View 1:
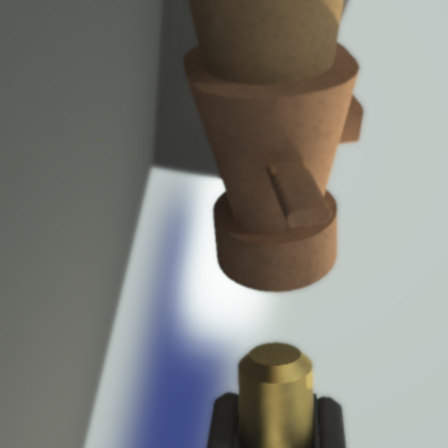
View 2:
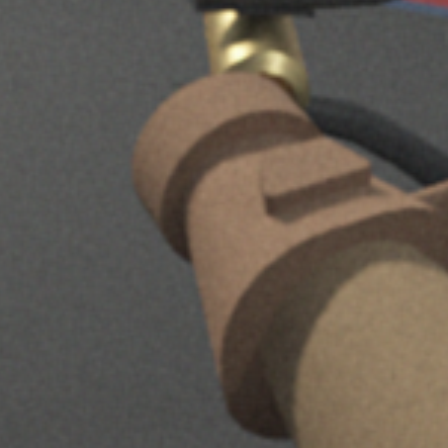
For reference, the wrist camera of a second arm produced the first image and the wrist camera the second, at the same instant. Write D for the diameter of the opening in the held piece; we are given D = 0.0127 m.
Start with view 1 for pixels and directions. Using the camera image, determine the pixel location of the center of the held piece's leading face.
[276, 254]

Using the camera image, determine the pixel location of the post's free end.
[275, 353]

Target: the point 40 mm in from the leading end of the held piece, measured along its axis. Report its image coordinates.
[267, 16]

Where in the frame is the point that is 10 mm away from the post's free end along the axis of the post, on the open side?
[274, 291]

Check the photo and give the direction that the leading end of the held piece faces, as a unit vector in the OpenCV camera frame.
[0.04, 0.90, 0.44]

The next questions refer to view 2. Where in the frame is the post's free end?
[263, 101]

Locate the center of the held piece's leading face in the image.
[215, 149]

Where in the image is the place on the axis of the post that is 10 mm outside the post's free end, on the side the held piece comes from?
[271, 140]

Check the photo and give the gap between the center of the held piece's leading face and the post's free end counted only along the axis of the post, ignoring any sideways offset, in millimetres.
14.0 mm

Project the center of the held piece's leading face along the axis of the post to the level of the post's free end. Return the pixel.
[209, 94]

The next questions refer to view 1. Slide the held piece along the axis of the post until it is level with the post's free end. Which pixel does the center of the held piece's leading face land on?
[277, 335]

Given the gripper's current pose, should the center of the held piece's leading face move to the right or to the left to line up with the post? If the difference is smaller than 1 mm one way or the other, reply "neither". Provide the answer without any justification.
neither

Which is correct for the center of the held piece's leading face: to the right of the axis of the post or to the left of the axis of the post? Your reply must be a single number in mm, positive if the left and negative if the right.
-0.5

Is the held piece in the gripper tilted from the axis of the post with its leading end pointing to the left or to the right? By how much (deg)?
Right, 1°

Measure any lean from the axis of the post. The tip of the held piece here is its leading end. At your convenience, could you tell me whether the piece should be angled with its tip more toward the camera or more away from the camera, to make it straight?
Toward

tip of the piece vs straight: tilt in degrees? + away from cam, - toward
+20°

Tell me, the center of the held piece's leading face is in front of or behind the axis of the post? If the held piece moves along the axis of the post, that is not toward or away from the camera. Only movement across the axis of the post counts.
Behind

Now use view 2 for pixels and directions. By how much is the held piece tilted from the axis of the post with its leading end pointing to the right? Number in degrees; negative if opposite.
-18

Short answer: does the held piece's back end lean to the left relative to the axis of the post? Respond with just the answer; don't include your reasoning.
No
